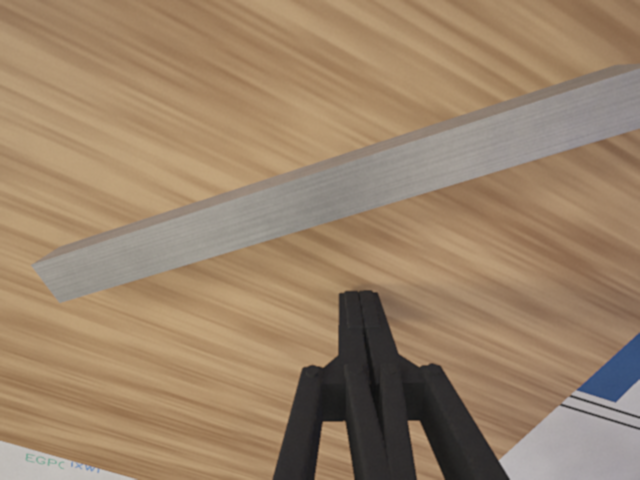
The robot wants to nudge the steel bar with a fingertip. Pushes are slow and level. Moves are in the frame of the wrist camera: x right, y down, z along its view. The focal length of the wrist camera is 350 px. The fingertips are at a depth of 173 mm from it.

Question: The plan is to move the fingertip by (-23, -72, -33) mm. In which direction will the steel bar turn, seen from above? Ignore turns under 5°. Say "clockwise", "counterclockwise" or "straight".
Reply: counterclockwise

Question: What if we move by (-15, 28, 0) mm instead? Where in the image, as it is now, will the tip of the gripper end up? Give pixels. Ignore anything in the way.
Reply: (327, 364)

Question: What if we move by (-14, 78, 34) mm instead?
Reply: (327, 429)
